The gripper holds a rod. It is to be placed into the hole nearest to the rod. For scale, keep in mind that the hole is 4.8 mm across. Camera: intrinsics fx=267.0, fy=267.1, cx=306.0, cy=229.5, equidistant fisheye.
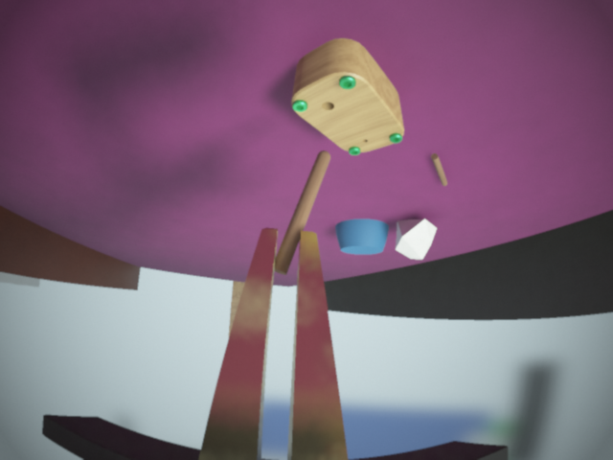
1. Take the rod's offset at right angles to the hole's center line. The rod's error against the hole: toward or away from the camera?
Away
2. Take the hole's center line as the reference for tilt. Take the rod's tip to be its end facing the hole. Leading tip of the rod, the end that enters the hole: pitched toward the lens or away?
Away
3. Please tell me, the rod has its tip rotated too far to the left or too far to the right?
Too far to the right.
